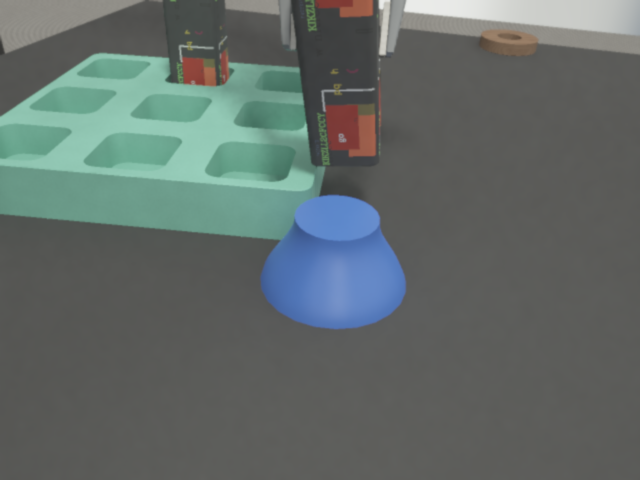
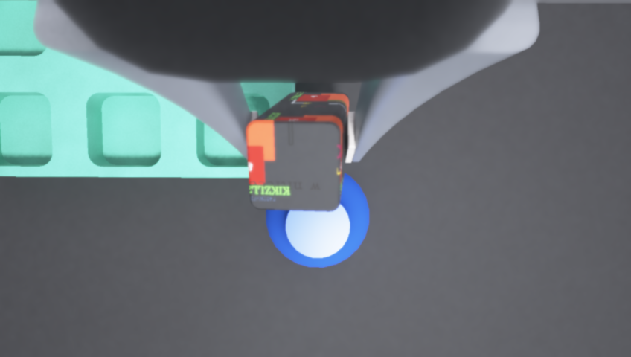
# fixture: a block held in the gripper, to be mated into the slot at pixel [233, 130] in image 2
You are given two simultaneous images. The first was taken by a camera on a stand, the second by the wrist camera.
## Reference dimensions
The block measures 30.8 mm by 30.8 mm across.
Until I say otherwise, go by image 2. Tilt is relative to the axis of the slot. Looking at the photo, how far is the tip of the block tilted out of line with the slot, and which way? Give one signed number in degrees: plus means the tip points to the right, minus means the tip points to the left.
6°

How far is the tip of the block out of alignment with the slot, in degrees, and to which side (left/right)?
6 degrees, right

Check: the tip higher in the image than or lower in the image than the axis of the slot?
Higher

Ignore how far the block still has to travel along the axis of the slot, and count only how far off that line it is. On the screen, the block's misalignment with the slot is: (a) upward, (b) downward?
(a) upward

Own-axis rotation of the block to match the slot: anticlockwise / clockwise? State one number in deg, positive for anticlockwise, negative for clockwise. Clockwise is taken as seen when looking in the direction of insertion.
0

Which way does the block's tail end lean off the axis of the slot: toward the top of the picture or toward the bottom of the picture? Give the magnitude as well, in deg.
Down, 13 degrees

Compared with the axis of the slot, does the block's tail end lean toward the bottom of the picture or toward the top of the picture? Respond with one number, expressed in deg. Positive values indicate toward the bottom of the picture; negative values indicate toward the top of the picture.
+13
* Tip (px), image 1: (346, 146)
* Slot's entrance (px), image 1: (251, 160)
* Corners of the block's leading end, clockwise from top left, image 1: (318, 127), (379, 127), (377, 166), (312, 166)
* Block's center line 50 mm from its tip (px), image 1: (340, 45)
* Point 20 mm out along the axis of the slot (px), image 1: (250, 120)
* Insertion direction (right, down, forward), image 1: [-0.04, 0.83, 0.56]
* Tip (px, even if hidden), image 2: (317, 123)
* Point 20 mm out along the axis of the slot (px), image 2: (225, 129)
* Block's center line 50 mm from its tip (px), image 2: (305, 146)
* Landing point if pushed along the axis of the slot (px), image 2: (317, 124)
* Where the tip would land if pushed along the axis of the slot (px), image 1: (345, 165)
